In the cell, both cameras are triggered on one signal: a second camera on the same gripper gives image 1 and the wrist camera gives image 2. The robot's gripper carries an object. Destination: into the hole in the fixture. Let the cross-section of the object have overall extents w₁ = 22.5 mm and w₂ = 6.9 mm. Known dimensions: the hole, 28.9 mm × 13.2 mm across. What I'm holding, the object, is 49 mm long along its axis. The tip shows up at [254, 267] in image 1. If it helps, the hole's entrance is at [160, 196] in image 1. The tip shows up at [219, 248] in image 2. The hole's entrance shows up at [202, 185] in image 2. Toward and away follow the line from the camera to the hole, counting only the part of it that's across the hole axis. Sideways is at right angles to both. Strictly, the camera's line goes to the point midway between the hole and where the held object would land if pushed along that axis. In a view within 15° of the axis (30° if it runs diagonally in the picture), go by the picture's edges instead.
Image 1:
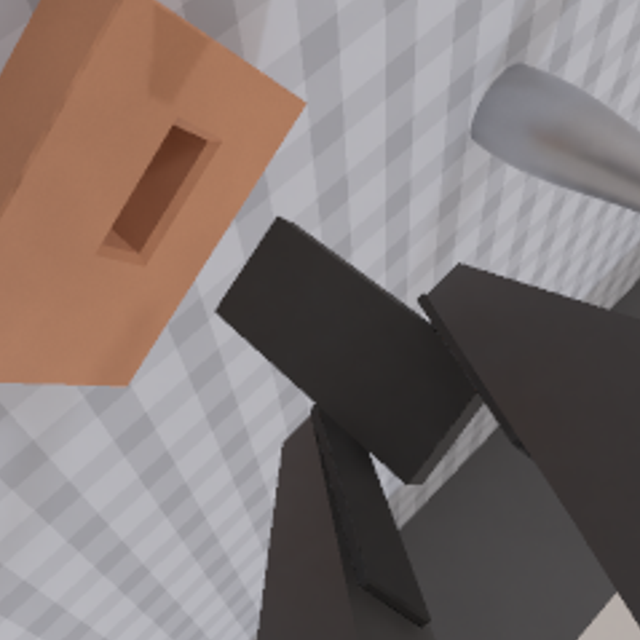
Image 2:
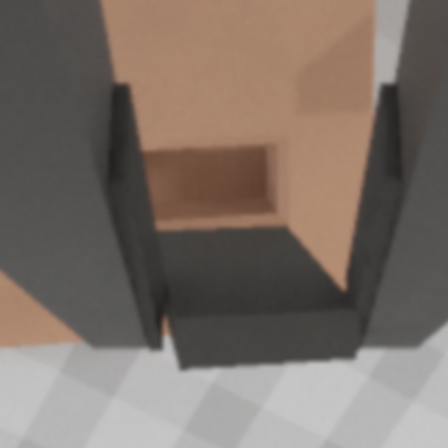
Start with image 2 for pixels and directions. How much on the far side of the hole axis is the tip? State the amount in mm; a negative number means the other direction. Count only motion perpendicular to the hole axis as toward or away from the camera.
4.0
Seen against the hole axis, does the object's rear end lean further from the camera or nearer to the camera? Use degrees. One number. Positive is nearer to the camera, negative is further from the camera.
3
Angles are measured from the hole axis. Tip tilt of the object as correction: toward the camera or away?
As correction, the tip should be tilted 3° toward the camera.
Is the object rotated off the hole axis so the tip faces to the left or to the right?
left
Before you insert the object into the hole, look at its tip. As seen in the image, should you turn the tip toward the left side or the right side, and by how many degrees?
The right side, 2 degrees
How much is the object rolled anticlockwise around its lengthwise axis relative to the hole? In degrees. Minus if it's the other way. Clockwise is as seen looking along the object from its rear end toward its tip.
-1
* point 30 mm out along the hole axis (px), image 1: [259, 276]
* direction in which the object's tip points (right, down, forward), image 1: [-0.61, -0.53, 0.59]
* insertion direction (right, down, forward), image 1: [-0.64, -0.54, 0.54]
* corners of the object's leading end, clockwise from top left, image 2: [150, 230], [286, 224], [286, 265], [152, 271]
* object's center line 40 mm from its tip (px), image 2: [257, 317]
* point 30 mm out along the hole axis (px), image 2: [223, 229]
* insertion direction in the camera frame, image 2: [-0.15, -0.44, 0.89]
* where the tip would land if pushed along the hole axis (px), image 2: [203, 209]
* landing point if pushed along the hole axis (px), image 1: [172, 201]
